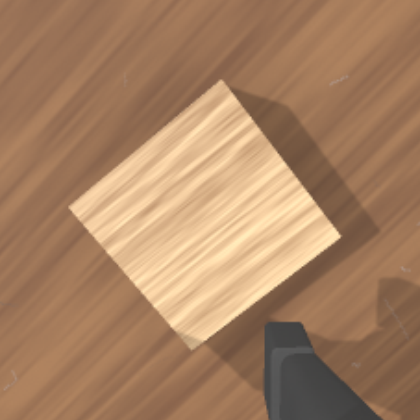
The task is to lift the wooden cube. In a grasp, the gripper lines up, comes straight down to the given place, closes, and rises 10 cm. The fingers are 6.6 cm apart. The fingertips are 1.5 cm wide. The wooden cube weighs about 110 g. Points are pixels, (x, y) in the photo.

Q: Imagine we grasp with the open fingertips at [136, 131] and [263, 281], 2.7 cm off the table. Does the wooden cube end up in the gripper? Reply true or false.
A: true
